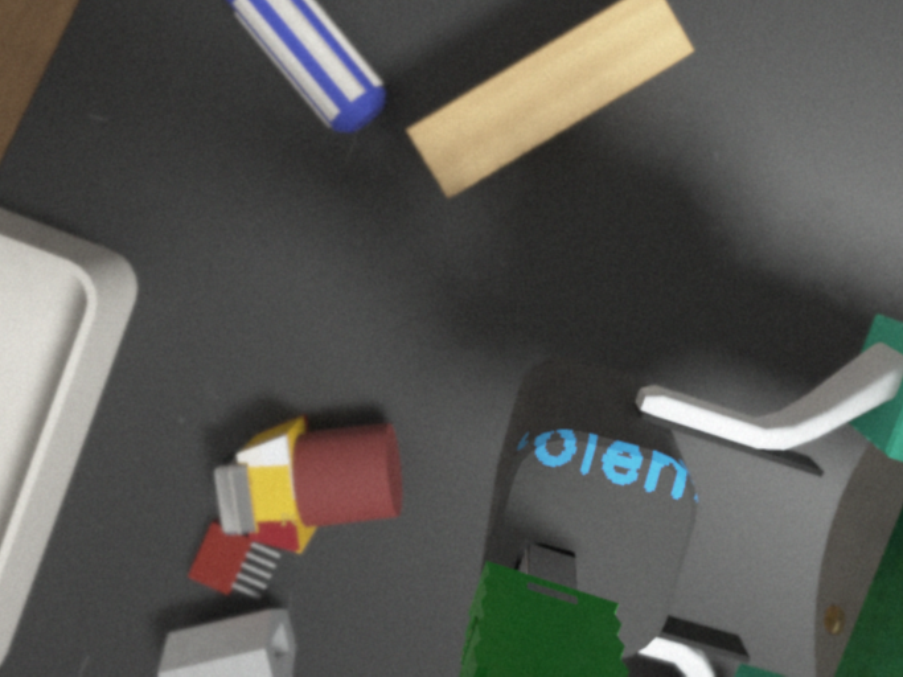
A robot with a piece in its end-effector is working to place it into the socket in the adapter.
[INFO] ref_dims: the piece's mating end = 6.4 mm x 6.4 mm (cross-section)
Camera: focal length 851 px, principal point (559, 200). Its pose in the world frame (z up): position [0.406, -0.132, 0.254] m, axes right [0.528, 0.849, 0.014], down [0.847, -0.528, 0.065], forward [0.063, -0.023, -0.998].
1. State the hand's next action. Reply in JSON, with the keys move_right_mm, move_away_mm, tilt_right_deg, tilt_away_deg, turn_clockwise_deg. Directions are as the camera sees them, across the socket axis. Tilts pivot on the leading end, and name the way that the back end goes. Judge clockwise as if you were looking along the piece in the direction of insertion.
{"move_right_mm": -0.2, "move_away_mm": 0.1, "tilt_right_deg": 0, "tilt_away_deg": 0, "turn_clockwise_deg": -3}
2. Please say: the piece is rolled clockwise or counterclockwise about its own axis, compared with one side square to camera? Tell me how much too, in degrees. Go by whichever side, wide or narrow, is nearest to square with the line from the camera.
Clockwise, 18°
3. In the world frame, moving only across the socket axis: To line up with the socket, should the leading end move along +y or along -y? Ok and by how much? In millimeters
-y, 0.2 mm
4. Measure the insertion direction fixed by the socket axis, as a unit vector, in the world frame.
[-0.01, 0.01, -1.00]
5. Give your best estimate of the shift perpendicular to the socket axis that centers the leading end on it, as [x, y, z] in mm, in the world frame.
[0.0, -0.2, 0.0]
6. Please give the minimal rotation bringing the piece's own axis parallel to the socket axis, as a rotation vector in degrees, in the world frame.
[0, 0, 0]
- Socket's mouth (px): (542, 571)
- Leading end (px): (544, 572)
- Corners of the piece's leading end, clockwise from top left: (528, 542), (576, 557), (560, 603), (511, 588)
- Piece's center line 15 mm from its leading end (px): (543, 644)
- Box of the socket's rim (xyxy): [507, 538, 577, 604]
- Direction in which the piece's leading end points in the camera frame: [-0.01, -0.08, 1.00]
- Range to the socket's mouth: 11.8 cm
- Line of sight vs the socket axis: 28°
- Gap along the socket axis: 0.5 mm
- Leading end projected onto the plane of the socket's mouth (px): (544, 570)
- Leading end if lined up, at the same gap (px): (542, 573)
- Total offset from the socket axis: 0.2 mm
